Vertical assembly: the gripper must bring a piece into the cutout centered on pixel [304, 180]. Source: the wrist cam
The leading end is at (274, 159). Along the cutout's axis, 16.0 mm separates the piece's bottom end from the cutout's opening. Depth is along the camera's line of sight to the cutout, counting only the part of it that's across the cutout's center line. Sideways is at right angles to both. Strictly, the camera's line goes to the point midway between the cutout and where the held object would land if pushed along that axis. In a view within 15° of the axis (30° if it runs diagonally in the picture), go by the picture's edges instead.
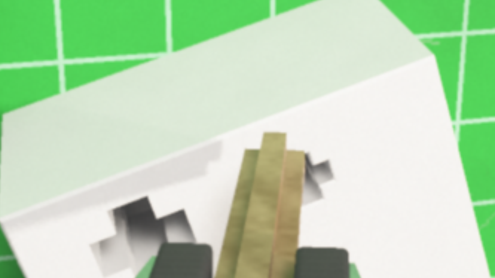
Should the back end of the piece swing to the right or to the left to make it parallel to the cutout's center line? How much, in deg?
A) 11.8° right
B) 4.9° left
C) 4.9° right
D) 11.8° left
A

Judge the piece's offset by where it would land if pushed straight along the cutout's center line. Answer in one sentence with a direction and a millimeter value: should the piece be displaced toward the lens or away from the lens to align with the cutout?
It should be displaced 17 mm away from the lens.

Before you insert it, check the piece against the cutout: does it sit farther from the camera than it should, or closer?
Closer

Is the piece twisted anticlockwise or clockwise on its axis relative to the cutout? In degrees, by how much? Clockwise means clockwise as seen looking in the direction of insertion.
Clockwise, 18.0°
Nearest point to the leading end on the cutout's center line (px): (326, 221)
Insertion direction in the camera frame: [-0.25, -0.33, 0.91]
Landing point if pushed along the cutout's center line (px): (256, 121)
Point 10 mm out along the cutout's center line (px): (317, 205)

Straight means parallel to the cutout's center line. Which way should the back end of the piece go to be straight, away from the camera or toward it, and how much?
Away from the camera, 12.0 degrees.
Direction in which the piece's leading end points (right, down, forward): [0.02, -0.24, 0.97]
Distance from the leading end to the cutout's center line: 17 mm
